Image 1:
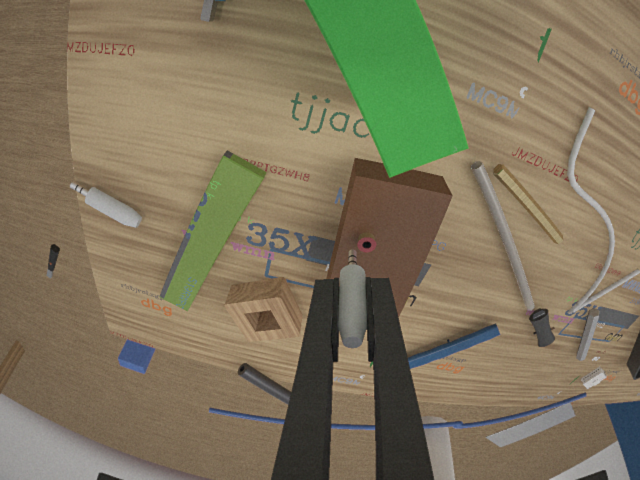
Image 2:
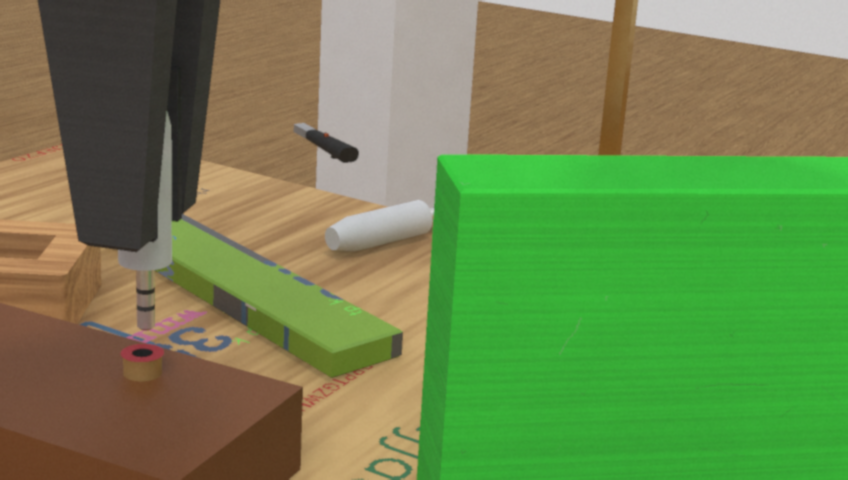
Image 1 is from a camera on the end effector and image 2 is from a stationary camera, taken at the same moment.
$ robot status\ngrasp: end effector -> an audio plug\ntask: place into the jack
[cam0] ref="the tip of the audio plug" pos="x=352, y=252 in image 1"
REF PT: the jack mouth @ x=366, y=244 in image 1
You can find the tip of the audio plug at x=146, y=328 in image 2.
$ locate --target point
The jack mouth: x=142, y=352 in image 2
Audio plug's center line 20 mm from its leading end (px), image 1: x=352, y=284
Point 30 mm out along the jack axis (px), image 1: x=370, y=295
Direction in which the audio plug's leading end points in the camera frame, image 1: [0.07, -0.60, 0.80]
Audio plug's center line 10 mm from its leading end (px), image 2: x=145, y=280
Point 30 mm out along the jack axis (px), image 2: x=139, y=204
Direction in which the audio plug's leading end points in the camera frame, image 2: [-0.06, 0.94, 0.34]
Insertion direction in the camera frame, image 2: [-0.06, 0.94, 0.34]
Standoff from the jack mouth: 2.3 mm
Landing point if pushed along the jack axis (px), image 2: x=146, y=338
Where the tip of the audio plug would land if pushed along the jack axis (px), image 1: x=352, y=248
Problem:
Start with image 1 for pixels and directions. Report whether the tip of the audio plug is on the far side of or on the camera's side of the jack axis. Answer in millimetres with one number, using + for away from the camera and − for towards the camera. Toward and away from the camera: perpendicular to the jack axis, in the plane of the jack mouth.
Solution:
1.7
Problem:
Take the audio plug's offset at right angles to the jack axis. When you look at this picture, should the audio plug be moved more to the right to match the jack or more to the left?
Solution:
right
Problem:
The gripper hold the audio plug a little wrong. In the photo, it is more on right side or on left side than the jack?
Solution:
Left side
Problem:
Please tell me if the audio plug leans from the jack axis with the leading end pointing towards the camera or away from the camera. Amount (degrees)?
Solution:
0.0°
